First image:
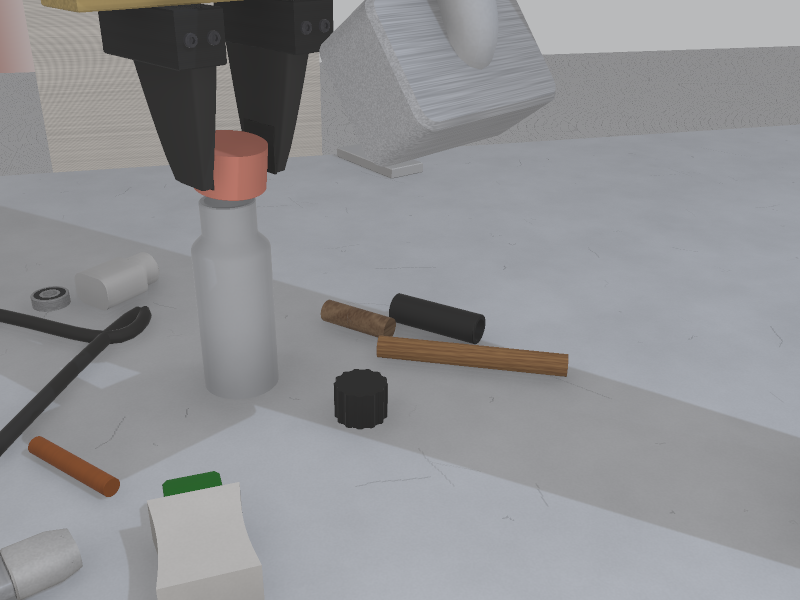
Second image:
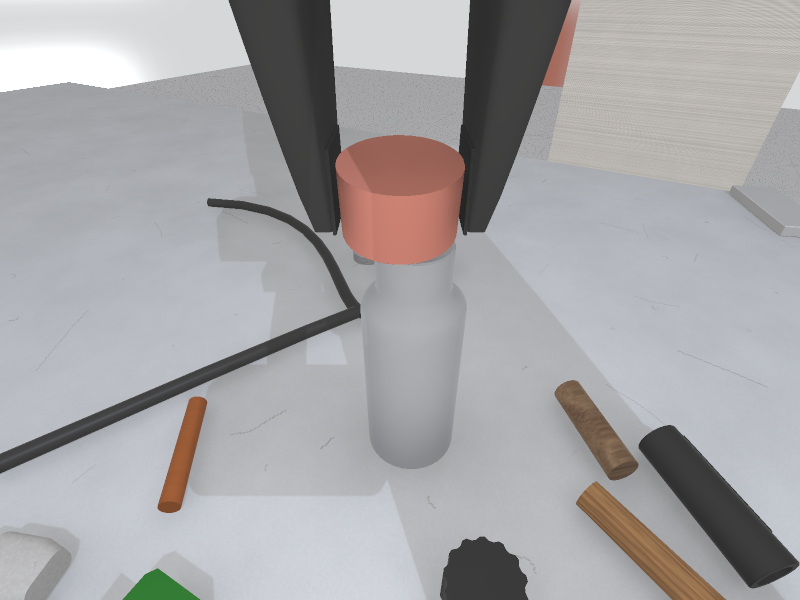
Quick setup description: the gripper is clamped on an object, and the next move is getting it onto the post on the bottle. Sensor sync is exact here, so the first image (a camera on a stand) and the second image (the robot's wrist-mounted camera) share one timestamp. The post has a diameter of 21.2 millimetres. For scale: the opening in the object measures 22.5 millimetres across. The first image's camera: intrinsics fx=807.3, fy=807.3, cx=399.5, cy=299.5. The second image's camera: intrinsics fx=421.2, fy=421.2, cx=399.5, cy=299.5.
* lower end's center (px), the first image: (229, 185)
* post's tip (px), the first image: (227, 199)
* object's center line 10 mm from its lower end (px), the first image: (230, 160)
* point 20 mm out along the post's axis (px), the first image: (222, 147)
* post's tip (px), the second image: (414, 242)
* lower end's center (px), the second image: (399, 229)
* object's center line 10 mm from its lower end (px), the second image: (400, 190)
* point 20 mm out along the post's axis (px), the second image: (416, 165)
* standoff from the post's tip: 8.1 mm
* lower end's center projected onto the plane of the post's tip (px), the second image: (399, 259)
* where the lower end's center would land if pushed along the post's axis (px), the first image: (231, 207)
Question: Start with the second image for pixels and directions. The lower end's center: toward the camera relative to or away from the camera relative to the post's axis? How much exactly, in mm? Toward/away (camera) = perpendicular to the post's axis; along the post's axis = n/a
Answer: 8.4 mm toward
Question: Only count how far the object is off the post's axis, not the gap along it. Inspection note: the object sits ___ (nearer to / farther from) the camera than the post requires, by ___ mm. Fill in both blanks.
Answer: Nearer to, 8.4 mm
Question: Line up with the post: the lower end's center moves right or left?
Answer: right
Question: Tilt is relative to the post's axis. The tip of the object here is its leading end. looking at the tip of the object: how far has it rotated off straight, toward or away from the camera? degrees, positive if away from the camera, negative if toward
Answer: +8°
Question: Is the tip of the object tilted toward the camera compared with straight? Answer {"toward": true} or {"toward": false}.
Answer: {"toward": false}
